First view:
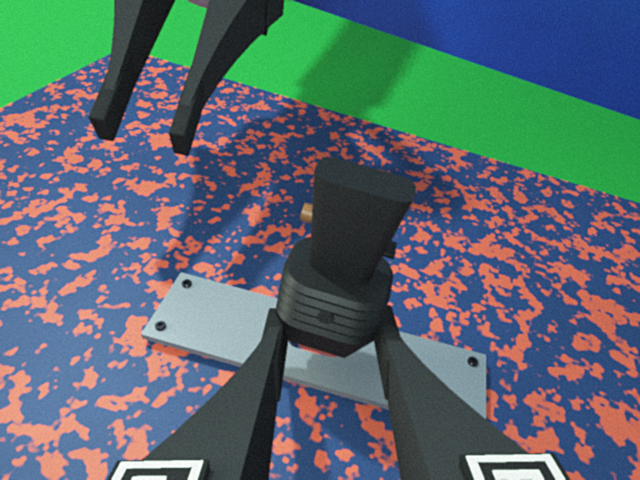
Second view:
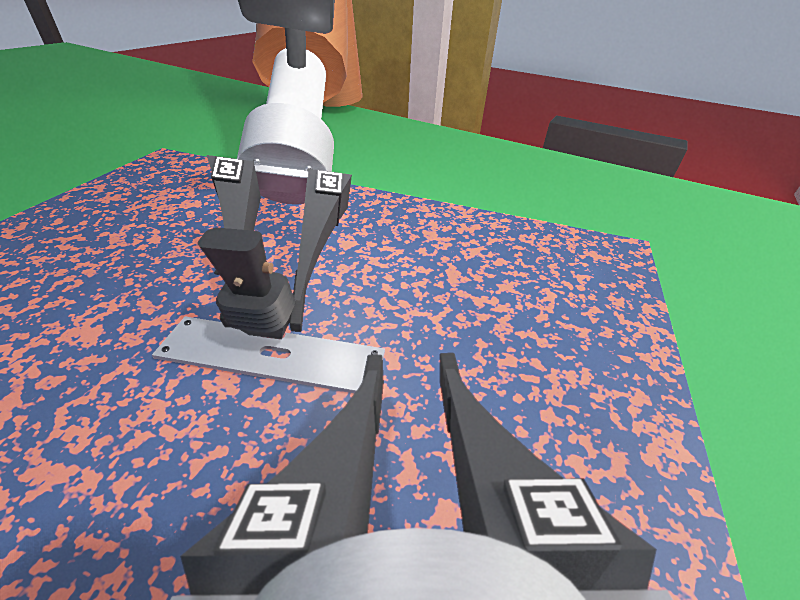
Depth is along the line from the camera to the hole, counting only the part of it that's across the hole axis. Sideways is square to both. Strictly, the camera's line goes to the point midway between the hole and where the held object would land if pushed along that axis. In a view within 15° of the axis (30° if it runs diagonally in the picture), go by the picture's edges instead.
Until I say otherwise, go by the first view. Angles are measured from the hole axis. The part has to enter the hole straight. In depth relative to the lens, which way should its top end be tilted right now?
Toward the lens
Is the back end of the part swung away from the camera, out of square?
Yes
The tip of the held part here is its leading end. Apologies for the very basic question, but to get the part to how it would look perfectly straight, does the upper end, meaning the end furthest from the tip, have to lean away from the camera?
No
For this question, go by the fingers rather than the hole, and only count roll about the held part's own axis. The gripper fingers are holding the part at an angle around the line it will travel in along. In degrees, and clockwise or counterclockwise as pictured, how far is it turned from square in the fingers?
13.3 degrees, clockwise
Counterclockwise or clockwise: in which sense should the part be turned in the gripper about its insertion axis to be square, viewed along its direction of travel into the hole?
Counterclockwise
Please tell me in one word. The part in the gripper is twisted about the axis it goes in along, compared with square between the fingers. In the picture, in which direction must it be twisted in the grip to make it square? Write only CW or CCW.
CCW
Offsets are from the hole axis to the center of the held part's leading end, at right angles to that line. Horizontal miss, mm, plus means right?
2.6 mm
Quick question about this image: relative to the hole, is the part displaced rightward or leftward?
It's displaced rightward.
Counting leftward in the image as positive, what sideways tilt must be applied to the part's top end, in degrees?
3.8°
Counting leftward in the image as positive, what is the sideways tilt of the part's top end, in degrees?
-3.8°
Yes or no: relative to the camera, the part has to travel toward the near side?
No
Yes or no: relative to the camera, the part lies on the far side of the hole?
No
